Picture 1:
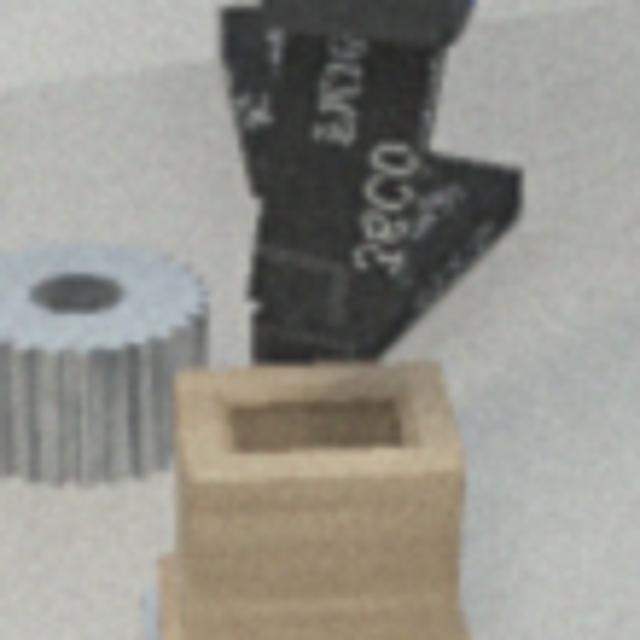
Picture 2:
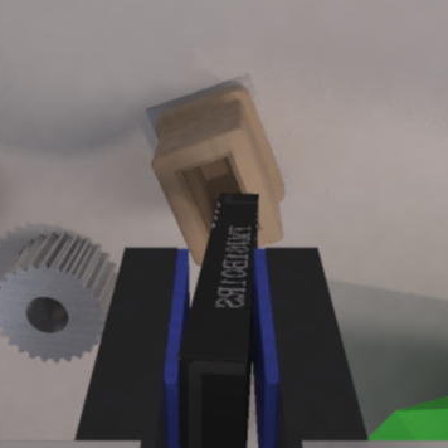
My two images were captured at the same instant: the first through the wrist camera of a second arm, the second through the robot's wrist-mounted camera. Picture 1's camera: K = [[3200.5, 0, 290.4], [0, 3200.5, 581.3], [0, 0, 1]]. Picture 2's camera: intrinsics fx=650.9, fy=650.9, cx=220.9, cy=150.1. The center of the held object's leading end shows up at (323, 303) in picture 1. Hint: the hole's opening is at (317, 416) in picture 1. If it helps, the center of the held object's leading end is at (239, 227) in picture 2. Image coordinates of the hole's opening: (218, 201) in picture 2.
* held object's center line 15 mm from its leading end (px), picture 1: (346, 168)
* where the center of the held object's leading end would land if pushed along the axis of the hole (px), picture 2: (239, 194)
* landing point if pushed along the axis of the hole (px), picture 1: (320, 441)
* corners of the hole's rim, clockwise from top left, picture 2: (181, 174), (227, 158), (254, 226), (210, 241)
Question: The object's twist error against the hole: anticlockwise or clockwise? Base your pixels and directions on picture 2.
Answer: The twist error is clockwise.
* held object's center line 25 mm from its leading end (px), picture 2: (231, 280)
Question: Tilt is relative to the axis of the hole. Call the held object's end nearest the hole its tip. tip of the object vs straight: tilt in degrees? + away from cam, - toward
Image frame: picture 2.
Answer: +6°
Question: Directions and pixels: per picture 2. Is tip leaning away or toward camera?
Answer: away
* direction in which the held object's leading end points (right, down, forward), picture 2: [0.08, -0.23, 0.97]
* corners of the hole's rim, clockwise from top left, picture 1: (228, 392), (395, 387), (407, 440), (236, 447)
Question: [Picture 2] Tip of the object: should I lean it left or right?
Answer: Left.
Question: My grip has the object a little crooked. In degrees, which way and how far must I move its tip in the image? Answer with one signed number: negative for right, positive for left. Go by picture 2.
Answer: 3°
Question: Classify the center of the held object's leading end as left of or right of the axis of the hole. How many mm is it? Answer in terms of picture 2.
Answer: right, 5 mm
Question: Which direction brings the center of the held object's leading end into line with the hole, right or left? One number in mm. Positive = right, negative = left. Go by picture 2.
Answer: -5
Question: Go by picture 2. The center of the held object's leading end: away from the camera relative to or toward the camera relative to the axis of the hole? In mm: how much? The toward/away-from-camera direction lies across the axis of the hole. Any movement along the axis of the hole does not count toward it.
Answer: toward, 2 mm
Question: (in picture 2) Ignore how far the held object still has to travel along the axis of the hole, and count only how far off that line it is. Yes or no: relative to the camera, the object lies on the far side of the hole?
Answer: No
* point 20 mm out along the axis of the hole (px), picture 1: (321, 246)
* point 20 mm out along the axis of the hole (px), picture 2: (215, 243)
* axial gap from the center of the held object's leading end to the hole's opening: 16 mm
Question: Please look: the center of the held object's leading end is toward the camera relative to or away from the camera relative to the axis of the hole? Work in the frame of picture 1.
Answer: toward
